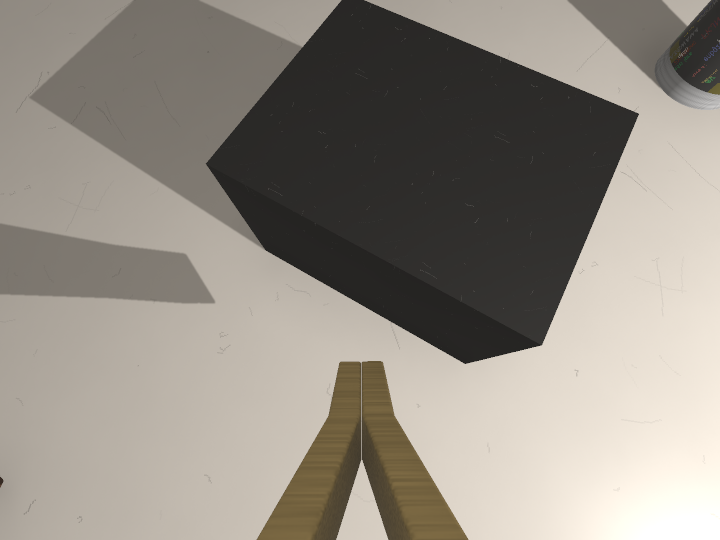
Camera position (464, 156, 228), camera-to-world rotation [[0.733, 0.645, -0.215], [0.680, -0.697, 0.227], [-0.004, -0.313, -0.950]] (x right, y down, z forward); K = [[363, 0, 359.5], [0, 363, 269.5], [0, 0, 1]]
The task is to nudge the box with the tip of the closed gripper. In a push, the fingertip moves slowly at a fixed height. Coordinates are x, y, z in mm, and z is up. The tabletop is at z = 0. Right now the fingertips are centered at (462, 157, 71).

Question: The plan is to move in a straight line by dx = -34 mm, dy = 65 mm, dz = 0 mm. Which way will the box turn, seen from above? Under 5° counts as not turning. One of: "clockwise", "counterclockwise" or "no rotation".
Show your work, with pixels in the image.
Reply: The push goes from (361, 382) to (402, 226).
In the image, it goes mostly up.
The center of mass is at (412, 196). Projected to the push's height, it's at (417, 174).
The push's line passes through the center of mass.
Pushing up, through the center of mass, slides it with almost no turn.
Answer: no rotation

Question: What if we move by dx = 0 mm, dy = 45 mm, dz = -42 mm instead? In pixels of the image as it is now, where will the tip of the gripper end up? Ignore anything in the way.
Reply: (416, 322)

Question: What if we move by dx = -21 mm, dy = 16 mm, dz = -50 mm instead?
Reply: (352, 336)
